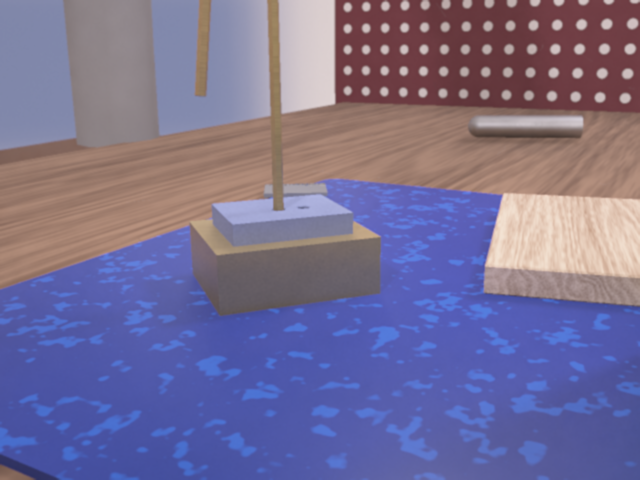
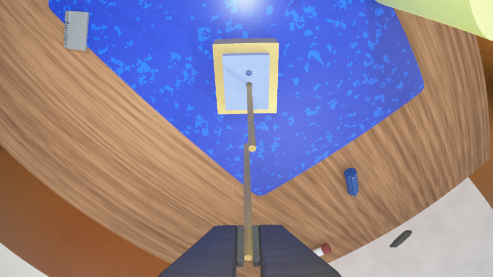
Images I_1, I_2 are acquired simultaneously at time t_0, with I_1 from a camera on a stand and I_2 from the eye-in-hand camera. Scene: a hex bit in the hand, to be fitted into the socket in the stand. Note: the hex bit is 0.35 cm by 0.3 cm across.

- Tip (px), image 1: [200, 96]
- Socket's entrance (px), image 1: [303, 207]
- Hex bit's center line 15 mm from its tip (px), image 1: [203, 43]
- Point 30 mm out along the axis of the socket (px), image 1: [301, 111]
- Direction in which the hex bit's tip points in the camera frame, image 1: [-0.09, 0.97, 0.23]
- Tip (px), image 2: [246, 145]
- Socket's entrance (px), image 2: [248, 73]
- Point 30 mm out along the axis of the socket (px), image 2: [249, 91]
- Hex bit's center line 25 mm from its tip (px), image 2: [247, 171]
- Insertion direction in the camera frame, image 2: [0.00, -0.56, 0.83]
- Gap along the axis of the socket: 36 mm
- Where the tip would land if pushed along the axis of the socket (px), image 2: [246, 115]
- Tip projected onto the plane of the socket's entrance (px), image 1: [206, 214]
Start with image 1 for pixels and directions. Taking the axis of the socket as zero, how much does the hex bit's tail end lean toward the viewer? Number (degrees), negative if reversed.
-2
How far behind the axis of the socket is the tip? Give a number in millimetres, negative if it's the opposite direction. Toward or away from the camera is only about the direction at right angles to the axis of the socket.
-6
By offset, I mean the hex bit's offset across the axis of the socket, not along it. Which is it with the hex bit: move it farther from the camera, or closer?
Move it farther from the camera, 6 mm.
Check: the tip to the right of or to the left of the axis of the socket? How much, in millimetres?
30 mm left
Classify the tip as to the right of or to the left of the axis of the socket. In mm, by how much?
30 mm left
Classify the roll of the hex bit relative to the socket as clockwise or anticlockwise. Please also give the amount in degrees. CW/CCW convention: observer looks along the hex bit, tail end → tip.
Can't tell exactly from this view: somewhere between 33° clockwise and 6° anticlockwise. I'd look again from closer, or from another side.
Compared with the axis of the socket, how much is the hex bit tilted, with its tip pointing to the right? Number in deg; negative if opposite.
-6
